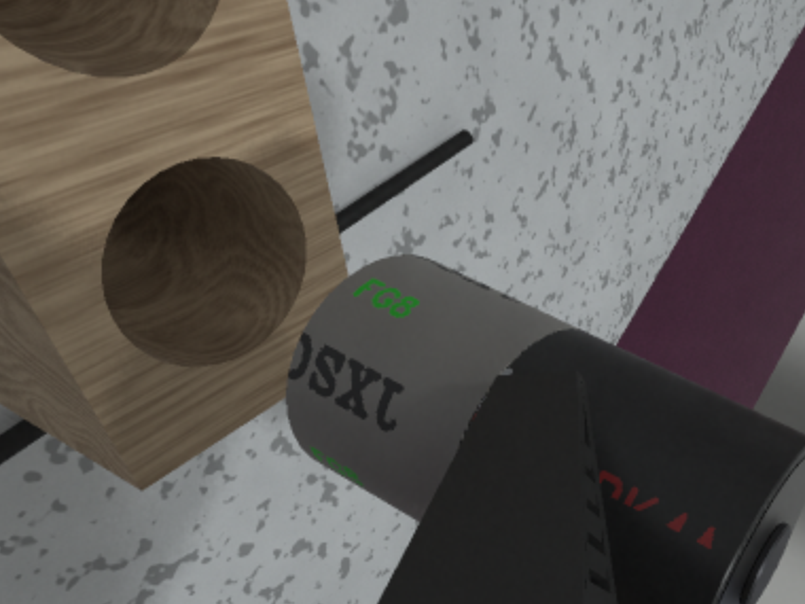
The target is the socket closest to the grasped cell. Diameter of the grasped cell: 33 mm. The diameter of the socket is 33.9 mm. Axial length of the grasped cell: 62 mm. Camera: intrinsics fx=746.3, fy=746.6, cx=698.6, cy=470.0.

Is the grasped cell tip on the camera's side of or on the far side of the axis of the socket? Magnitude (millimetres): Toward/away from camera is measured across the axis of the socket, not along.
2 mm to the camera's side

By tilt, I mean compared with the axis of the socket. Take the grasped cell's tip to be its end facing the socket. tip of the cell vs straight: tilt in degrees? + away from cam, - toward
+2°

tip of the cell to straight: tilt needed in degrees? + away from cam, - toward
-2°
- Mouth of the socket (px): [216, 267]
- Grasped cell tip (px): [386, 365]
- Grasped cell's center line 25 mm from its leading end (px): [525, 438]
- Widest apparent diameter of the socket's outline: 217 px
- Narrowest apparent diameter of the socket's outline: 196 px
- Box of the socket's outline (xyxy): [101, 157, 306, 366]
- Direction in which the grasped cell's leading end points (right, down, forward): [-0.86, -0.43, 0.27]
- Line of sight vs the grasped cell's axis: 51 deg
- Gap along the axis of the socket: 37 mm
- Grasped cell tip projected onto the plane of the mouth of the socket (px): [200, 270]
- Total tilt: 3 deg
